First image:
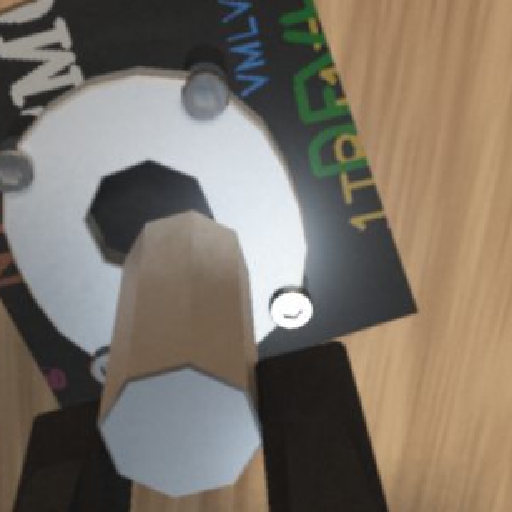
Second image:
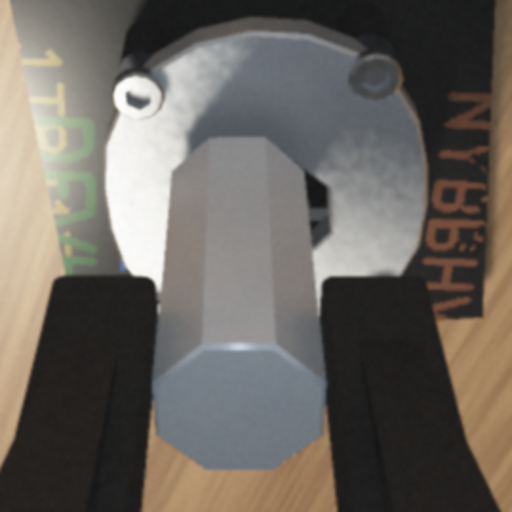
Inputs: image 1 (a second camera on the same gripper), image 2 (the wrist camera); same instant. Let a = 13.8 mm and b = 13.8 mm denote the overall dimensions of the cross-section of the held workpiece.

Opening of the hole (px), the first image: (149,221)
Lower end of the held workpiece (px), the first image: (187,266)
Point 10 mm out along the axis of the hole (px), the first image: (144,259)
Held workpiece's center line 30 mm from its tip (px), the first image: (181,420)
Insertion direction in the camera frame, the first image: [0.04, -0.45, 0.89]
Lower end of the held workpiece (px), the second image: (237,191)
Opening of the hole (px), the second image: (265,215)
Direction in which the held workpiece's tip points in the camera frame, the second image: [0.02, -0.51, 0.86]
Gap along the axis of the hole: 3.3 mm
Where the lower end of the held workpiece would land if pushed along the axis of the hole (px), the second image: (237,174)
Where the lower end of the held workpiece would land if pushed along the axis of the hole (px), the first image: (187,253)

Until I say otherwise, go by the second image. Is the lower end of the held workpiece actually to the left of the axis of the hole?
Yes

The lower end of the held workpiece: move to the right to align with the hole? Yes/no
Yes

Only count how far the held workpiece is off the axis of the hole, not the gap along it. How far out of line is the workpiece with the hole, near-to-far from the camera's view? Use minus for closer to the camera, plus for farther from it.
-5.5 mm

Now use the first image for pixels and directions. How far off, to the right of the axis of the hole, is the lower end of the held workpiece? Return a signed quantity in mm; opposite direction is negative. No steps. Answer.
4.8
